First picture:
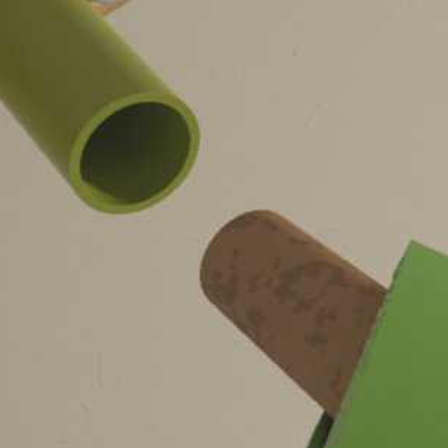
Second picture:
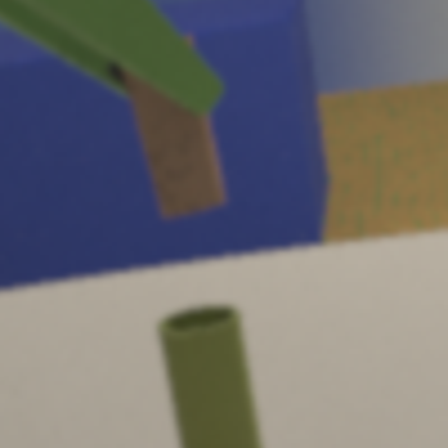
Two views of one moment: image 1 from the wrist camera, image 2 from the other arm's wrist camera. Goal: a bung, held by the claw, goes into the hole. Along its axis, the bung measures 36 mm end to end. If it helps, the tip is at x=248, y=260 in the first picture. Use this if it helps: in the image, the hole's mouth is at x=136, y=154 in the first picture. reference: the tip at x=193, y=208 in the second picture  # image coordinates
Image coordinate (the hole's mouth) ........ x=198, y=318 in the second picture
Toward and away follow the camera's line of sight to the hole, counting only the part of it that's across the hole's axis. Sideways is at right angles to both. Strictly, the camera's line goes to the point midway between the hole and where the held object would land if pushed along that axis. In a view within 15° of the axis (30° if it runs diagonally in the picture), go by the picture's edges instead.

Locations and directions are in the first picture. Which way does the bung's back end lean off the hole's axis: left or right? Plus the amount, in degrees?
right, 6°

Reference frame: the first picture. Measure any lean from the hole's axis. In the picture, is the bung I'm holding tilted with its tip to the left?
Yes

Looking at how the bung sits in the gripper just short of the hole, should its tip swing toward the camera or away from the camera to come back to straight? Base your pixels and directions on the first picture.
Its tip should swing 5° toward the camera.

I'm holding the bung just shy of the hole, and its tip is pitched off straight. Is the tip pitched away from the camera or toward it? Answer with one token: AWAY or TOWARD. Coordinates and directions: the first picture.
AWAY

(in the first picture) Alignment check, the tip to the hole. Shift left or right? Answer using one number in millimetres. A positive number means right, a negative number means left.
-2

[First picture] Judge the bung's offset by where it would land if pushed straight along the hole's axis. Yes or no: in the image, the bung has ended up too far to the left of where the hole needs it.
No

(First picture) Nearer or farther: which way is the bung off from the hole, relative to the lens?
Farther

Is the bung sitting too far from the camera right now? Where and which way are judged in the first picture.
Yes
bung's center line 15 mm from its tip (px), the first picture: x=321, y=319
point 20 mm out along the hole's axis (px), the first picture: x=213, y=241
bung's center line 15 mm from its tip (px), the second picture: x=177, y=139
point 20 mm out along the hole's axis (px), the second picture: x=182, y=228
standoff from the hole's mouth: 23 mm
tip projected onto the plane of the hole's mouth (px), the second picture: x=212, y=314
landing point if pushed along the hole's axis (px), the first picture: x=157, y=158

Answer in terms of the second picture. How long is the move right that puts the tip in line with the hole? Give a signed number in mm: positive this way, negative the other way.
-3

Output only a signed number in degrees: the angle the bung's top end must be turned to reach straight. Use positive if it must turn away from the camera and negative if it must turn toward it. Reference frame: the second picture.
-7

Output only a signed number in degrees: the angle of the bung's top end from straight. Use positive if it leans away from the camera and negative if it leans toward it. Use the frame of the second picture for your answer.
7
